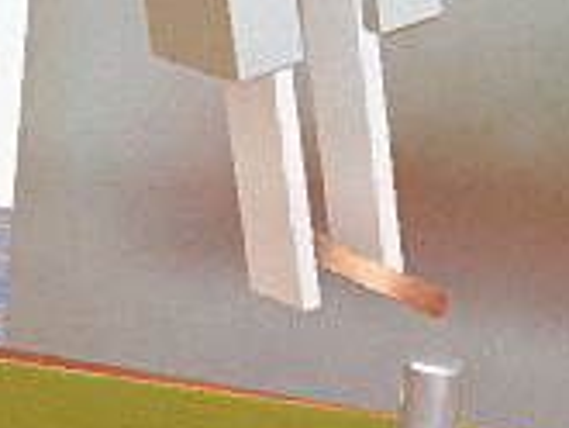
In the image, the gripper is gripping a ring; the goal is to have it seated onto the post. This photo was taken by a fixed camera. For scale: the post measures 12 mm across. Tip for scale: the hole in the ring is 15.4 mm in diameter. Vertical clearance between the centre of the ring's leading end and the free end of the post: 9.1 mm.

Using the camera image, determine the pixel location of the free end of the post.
(436, 360)

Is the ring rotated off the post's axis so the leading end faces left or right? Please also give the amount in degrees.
17° left

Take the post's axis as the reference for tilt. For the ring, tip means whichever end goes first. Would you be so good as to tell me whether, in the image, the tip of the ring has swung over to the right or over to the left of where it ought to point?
It has swung 17° over to the left.

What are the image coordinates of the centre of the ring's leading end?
(350, 278)

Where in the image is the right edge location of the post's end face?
(462, 363)

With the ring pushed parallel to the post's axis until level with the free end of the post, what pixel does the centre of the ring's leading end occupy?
(344, 322)

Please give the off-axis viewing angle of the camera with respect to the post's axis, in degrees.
75

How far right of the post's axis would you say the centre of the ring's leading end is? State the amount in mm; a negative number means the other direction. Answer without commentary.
-18.8

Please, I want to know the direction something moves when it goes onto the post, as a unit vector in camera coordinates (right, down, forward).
[-0.10, 0.93, 0.34]

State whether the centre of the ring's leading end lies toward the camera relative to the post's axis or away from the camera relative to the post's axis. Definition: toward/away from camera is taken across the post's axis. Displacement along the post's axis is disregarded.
Away

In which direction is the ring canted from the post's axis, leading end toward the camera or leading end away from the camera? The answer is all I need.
Toward

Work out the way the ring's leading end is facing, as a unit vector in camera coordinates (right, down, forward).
[-0.41, 0.90, 0.14]

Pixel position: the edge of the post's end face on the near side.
(436, 367)
